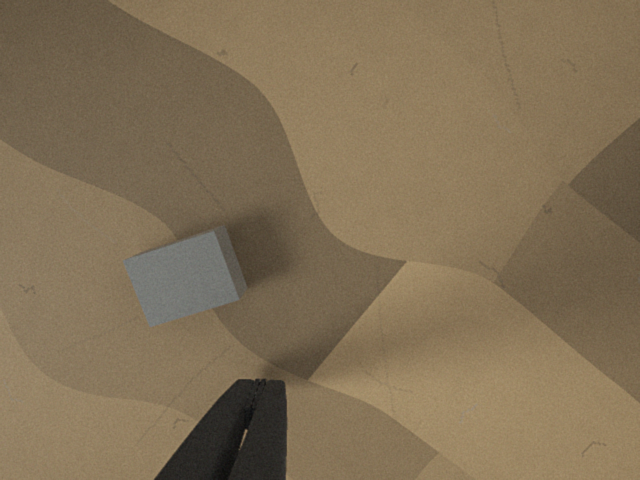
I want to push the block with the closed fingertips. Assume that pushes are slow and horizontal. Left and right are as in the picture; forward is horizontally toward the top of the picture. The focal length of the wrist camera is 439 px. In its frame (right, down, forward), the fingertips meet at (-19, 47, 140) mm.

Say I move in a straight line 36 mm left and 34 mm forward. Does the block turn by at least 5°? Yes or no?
Yes
